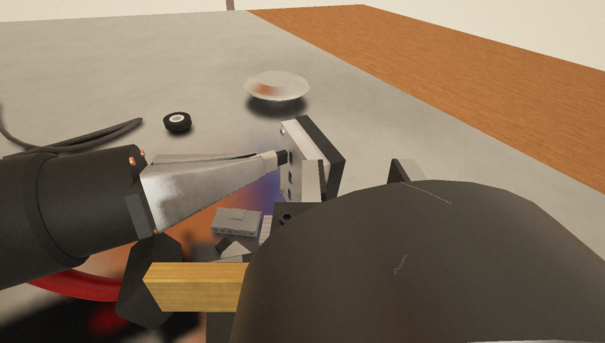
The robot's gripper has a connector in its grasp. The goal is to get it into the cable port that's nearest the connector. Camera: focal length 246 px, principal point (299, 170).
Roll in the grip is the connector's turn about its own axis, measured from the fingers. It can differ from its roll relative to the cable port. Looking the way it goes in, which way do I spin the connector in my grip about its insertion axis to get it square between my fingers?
Counterclockwise
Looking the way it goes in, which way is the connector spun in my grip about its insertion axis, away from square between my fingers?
Clockwise
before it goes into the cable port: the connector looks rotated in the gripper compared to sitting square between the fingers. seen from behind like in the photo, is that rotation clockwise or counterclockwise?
clockwise
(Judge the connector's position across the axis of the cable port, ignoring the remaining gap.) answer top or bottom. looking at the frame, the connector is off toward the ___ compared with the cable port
top
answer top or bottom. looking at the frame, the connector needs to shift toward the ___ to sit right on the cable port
bottom
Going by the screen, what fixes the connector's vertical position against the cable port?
Bring it lower
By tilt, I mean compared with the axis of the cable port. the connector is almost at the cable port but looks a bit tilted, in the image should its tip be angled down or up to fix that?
its tip should be angled down.
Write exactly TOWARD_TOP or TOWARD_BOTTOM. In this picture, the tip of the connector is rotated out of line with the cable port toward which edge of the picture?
TOWARD_TOP
